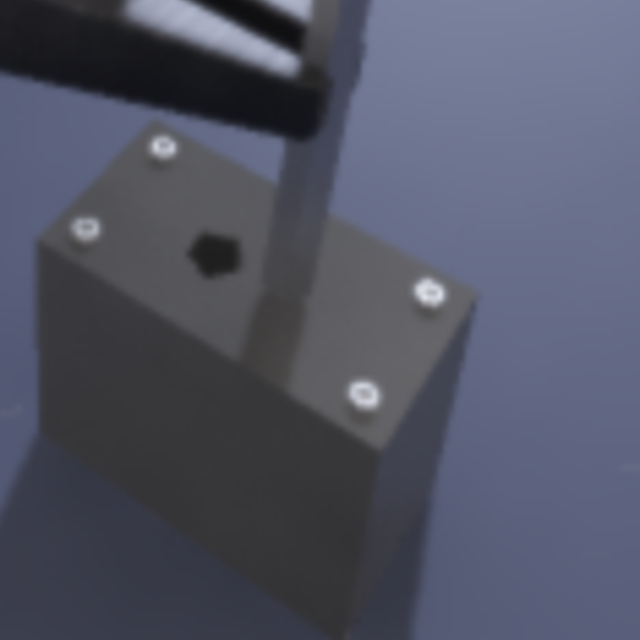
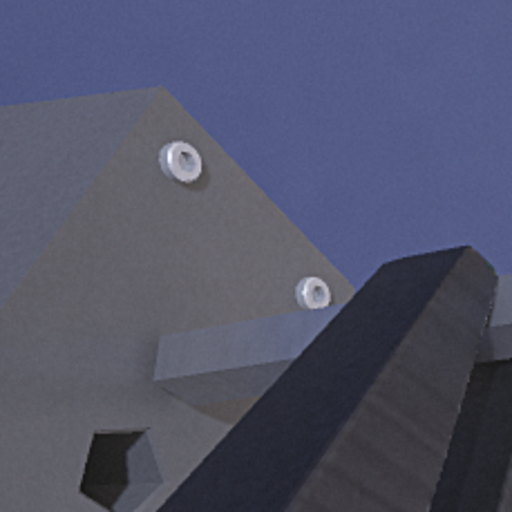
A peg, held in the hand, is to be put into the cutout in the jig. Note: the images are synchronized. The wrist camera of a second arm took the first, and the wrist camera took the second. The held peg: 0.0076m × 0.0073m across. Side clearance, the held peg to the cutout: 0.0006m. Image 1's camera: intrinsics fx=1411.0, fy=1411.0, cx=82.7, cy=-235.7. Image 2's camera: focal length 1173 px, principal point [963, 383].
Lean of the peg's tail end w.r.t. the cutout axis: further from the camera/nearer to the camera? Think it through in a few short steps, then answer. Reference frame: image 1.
Tip at [286, 282]
30 mm back along its center line: [317, 121]
If it were straight, that would be at [305, 135]
The difference has a component of 16.7 px further from the camera
At about 5.15 px/mm, that's 16.7 / 5.15 = 3.2 mm
Its tail end leans asin(3.2 / 30) = 6° that way, so its tip points nearer to the camera
Answer: Further
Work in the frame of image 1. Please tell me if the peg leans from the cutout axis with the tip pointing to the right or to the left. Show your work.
Tip at [286, 282]
30 mm back along its center line: [317, 121]
If it were straight, that would be at [305, 135]
The difference has a component of 11.2 px to the right
At about 7.32 px/mm, that's 11.2 / 7.32 = 1.5 mm
Its tail end leans asin(1.5 / 30) = 3° that way, so its tip points to the left
Answer: Left
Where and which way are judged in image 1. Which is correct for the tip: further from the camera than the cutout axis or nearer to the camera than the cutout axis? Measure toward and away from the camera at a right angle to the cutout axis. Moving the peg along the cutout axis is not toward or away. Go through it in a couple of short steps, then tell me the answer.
Image 1: tip at [286, 282], cutout at [215, 253]
Image 2: tip at [187, 366], cutout at [125, 471]
Let g be the gap along the axis, d the offset away from image 1's camera, and s the offset to the right in image 1
s ≈ 11.1 mm
In image 1 it looks -2.7 mm out along the axis: 0.65 g + 0.76 d - 0.03 s = -2.7
In image 2 it looks 5.2 mm out along the axis: 0.67 g - 0.74 d + 0.1 s = 5.2
Solving: g = 1.4 mm, d = -4.3 mm
Answer: Nearer
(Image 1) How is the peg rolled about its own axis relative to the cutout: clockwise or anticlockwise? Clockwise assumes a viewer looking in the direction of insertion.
Anticlockwise
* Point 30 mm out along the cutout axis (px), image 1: [227, 108]
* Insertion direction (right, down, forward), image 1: [-0.01, 0.86, 0.51]
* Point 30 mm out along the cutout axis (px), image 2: [393, 461]
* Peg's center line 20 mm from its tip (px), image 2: [339, 341]
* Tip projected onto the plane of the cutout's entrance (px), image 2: [176, 367]
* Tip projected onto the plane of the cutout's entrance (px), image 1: [285, 288]
